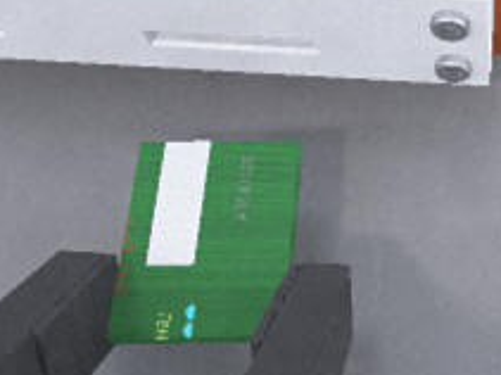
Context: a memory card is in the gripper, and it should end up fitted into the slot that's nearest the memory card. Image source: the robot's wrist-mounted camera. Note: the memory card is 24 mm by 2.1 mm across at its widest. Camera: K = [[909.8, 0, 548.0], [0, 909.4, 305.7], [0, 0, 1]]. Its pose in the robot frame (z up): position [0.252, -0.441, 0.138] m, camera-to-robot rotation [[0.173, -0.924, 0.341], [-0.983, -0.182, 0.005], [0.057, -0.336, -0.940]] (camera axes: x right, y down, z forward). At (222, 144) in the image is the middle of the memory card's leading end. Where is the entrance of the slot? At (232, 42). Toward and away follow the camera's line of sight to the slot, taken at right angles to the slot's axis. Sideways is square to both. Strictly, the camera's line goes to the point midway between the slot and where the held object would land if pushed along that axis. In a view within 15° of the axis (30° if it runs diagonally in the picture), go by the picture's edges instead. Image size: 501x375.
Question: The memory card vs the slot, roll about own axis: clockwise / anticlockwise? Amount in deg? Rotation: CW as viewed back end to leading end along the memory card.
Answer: anticlockwise, 3°

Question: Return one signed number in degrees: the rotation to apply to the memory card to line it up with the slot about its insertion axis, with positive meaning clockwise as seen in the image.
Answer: 3

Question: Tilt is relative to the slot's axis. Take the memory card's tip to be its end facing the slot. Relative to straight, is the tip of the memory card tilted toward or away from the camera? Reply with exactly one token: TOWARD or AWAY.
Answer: AWAY

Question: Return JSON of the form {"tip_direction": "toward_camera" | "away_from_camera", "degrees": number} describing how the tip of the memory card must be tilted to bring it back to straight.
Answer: {"tip_direction": "toward_camera", "degrees": 4}

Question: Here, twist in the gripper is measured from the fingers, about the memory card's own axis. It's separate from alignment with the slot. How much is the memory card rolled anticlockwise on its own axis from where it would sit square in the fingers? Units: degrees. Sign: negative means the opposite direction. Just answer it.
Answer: 3

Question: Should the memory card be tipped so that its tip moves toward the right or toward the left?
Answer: Its tip should move toward the right.

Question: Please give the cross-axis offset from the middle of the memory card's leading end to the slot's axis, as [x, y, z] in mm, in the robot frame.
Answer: [0.2, -1.1, 6.3]

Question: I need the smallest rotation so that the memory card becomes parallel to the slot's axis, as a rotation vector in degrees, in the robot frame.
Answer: [0, -3, -3]

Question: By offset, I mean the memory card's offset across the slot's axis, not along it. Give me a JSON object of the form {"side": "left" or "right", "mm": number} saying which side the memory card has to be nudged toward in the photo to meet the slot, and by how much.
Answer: {"side": "left", "mm": 1}

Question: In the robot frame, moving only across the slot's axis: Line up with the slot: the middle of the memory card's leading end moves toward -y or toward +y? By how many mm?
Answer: -y, 1 mm

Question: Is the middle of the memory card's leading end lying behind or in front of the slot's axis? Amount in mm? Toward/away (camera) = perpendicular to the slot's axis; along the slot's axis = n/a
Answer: behind, 6 mm

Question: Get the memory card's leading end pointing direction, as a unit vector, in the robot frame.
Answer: [0.98, 0.19, -0.05]

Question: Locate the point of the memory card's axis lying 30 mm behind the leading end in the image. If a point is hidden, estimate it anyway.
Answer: (198, 327)

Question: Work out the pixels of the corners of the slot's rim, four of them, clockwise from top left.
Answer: (147, 33), (312, 42), (315, 52), (153, 43)

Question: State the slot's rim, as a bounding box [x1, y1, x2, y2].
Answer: [147, 33, 315, 52]

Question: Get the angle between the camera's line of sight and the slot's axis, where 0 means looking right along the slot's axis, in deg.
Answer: 57°

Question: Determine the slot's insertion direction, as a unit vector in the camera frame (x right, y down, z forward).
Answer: [0.03, -0.94, 0.34]

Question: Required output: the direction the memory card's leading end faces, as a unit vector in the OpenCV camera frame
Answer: [-0.02, -0.92, 0.38]

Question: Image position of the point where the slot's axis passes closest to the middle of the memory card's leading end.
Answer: (218, 123)

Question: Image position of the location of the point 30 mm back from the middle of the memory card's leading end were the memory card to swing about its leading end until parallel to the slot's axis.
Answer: (191, 331)

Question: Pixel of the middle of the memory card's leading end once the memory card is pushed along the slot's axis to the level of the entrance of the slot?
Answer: (236, 66)
